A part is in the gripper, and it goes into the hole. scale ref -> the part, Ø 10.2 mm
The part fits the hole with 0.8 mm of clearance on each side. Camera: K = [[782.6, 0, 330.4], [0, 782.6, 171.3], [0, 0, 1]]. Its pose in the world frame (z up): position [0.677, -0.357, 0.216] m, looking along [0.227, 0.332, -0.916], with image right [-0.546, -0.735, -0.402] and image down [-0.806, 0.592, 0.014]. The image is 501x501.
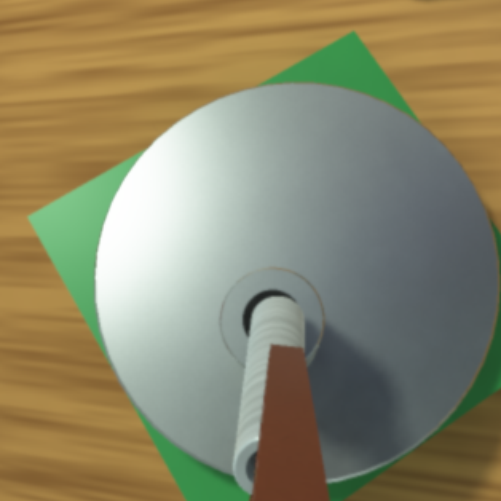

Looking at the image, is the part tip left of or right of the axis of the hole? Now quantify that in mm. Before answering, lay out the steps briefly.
Tip at [277, 320], hole at [272, 319]
Gap along the axis ≈ 5.0 mm
Pushed straight in, it lands at [278, 323]
Its miss has a component of 6.3 px right
Scale that way ≈ 4.99 px/mm
Offset = 6.3 / 4.99 = 1.3 mm
So: Right, 1.3 mm
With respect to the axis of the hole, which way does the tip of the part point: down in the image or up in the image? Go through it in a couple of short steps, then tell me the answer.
Tip at [277, 320]
10 mm back along its center line: [276, 344]
If it were straight, that would be at [277, 314]
The difference has a component of 29.7 px down in the image
At about 5.57 px/mm, that's 29.7 / 5.57 = 5.3 mm
Its tail end leans asin(5.3 / 10) = 32° that way, so its tip points up in the image
So: Up
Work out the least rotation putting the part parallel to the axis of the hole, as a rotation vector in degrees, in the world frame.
[18, 23, 14]
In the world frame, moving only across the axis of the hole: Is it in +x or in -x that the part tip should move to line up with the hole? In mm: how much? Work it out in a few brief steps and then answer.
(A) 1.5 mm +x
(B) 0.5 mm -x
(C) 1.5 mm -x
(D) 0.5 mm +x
Move right ≈ -1.3 mm, along [-0.55, -0.71, -0.44]
Move down in the image ≈ -0.9 mm, along [-0.84, 0.46, 0.29]
x: -1.3 × -0.55 + -0.9 × -0.84 = 1.5 mm
So: A
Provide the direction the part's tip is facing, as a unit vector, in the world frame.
[0.45, 0.20, -0.87]
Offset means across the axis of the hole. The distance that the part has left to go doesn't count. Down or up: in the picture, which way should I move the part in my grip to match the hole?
up
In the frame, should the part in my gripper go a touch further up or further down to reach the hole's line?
up
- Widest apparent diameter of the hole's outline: 60 px
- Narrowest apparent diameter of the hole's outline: 59 px
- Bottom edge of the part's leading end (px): [277, 344]
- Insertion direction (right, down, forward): [-0.05, 0.30, 0.95]
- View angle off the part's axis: 26°
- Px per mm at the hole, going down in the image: 5.0
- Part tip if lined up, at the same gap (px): [271, 316]
